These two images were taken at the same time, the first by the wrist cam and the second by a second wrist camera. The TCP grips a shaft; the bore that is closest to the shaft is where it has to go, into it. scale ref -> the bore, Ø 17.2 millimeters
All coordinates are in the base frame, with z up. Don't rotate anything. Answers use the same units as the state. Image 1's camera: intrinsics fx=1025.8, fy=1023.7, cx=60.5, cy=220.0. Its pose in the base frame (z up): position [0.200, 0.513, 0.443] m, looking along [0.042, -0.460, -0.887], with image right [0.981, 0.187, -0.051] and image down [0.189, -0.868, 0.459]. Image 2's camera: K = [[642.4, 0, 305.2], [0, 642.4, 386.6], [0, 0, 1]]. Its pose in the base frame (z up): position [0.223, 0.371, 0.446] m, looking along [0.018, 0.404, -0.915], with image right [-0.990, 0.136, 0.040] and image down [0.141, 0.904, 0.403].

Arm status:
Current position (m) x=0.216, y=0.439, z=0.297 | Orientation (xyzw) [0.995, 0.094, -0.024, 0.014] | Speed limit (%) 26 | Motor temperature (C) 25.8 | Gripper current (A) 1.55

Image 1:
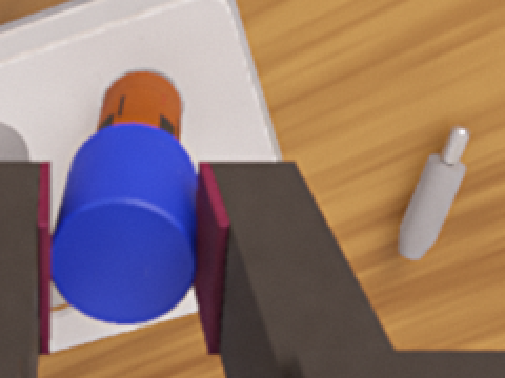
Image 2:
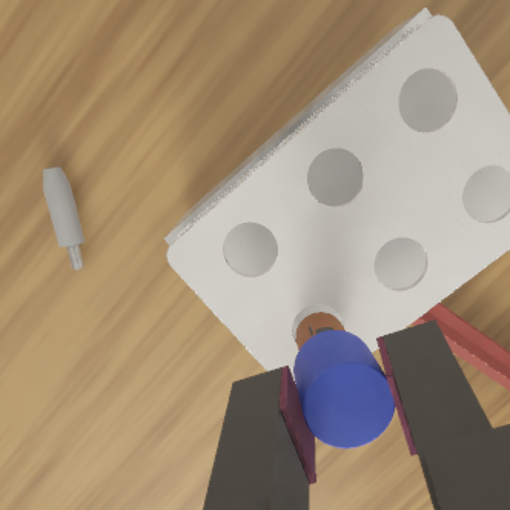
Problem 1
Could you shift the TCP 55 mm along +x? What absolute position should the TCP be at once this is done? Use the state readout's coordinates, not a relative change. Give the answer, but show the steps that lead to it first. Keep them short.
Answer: Now at x=0.216, y=0.439, z=0.297
Move by x=0.055, y=0.000, z=0.000
x: 0.216 + 0.055 = 0.271
y: 0.439 + 0.000 = 0.439
z: 0.297 + 0.000 = 0.297
Answer: x=0.271, y=0.439, z=0.297
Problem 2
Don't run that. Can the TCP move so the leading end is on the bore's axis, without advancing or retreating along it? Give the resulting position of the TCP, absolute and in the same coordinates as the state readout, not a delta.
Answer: x=0.216, y=0.438, z=0.297
